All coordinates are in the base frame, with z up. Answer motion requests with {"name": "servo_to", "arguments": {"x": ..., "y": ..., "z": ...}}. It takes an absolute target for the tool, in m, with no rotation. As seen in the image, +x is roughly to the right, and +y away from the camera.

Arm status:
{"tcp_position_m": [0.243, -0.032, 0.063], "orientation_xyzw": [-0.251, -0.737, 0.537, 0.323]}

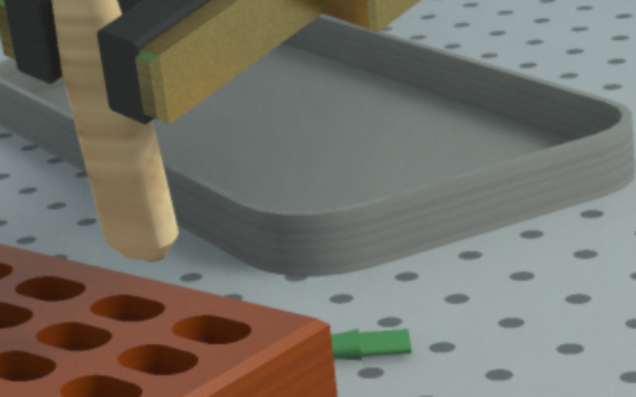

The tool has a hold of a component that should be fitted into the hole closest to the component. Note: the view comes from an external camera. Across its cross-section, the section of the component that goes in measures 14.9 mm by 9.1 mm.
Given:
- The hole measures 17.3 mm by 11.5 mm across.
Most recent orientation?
[-0.251, -0.737, 0.537, 0.323]
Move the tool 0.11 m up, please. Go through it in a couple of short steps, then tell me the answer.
Now at [0.243, -0.032, 0.063]
Move by [0.000, 0.000, 0.110]
x: 0.243 + 0.000 = 0.243
y: -0.032 + 0.000 = -0.032
z: 0.063 + 0.110 = 0.173
Answer: {"name": "servo_to", "arguments": {"x": 0.243, "y": -0.032, "z": 0.173}}
